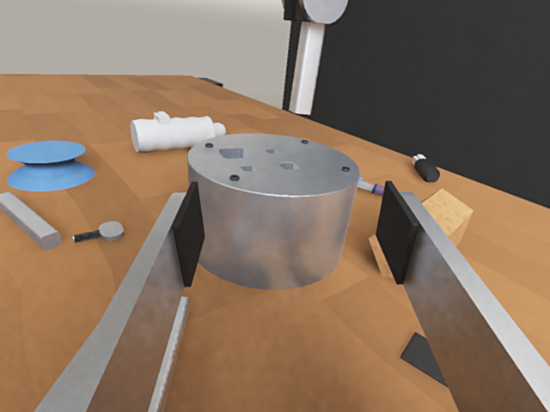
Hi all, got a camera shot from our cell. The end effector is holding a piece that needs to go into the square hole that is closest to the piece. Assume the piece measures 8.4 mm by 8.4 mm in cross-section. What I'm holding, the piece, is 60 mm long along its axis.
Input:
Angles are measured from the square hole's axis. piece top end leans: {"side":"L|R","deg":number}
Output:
{"side":"R","deg":2}
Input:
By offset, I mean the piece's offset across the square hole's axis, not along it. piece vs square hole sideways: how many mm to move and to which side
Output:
2 mm, left
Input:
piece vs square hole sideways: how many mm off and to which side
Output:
2 mm, right
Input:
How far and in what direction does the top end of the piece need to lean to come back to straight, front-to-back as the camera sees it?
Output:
5° toward the camera
